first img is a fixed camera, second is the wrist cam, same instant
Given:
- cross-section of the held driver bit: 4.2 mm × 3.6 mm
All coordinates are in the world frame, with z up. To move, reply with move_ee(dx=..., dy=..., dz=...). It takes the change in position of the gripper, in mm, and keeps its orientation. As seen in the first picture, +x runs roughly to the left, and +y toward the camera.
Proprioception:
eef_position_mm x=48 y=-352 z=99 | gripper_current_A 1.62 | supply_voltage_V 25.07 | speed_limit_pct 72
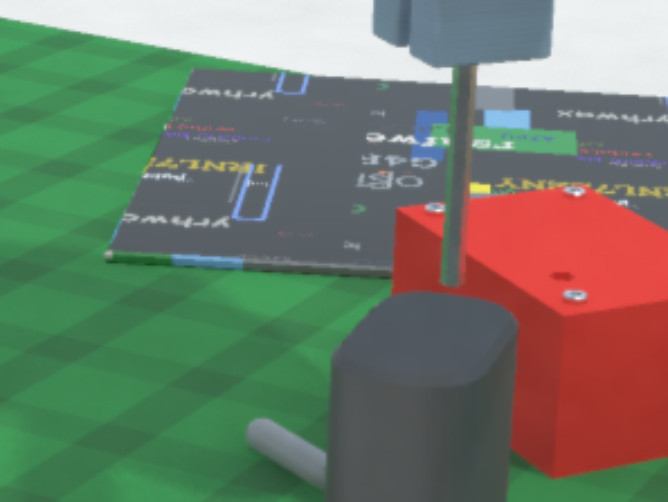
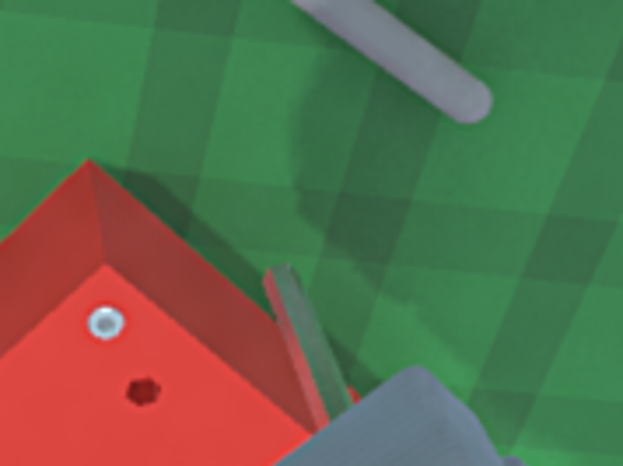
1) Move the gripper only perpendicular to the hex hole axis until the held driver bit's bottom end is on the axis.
move_ee(dx=-19, dy=-14, dz=0)
